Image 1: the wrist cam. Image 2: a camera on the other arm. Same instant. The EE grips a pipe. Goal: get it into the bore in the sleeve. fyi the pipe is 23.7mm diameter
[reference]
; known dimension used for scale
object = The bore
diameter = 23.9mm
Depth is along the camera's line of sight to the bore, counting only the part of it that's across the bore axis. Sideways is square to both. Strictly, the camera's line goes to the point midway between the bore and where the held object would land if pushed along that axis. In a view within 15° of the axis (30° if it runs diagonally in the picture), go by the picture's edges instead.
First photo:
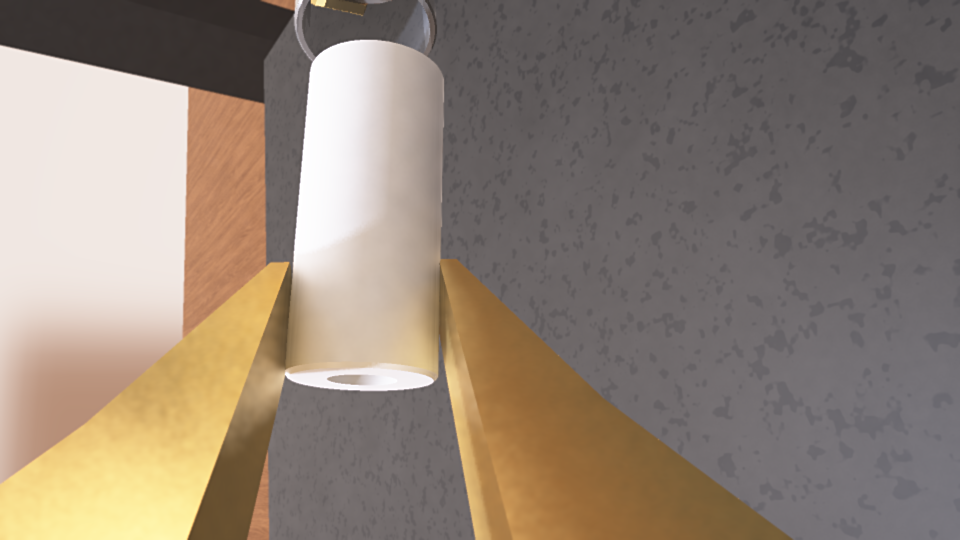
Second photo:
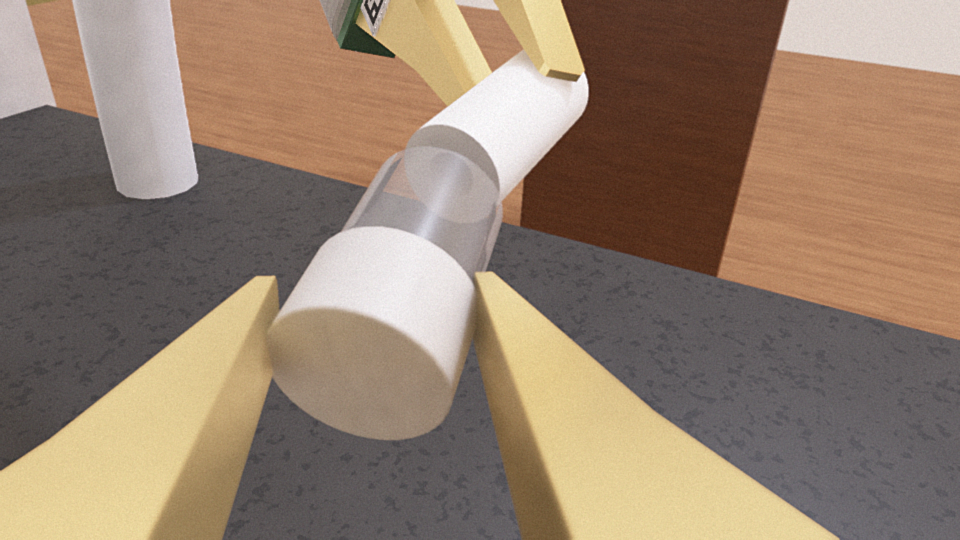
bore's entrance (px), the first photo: (366, 31)
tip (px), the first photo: (378, 81)
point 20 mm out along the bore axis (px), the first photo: (367, 107)
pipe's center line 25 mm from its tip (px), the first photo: (371, 209)
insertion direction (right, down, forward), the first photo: [-0.09, -0.84, 0.53]
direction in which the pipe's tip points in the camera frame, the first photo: [0.00, -0.95, 0.31]
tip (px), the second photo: (450, 175)
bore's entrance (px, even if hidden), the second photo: (437, 203)
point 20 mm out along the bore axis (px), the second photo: (461, 152)
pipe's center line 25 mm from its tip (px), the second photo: (501, 129)
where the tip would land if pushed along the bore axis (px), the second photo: (434, 210)
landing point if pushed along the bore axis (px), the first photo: (377, 32)
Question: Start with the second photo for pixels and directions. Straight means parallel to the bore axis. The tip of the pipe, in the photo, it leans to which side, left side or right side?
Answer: left
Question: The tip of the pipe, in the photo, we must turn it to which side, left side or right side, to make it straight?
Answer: right
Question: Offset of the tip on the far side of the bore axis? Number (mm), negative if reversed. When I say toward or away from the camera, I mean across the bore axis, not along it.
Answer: 1.9
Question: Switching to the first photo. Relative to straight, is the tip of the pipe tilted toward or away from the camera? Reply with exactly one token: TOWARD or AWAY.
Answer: TOWARD
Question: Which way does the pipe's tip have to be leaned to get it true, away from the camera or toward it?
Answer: Away
